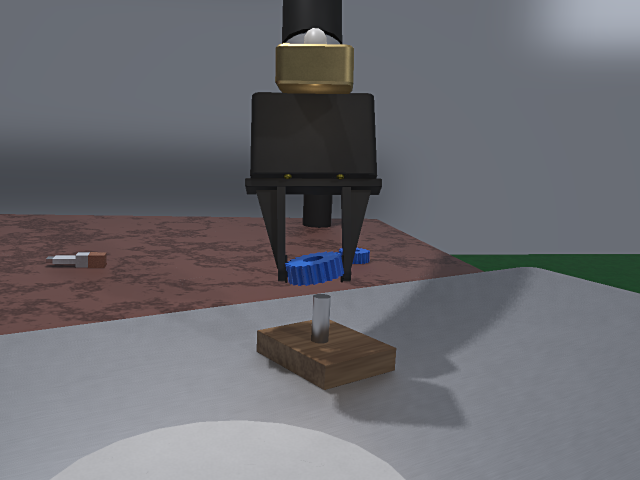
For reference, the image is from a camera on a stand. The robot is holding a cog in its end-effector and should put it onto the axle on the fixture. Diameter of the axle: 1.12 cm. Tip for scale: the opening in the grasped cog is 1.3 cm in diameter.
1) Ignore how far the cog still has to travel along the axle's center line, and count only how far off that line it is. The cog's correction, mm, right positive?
4.1 mm
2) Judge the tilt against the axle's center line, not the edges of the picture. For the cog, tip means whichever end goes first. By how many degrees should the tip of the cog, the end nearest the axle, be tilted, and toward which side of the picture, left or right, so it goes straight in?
13° to the left
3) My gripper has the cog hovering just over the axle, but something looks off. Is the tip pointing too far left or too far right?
Too far right.
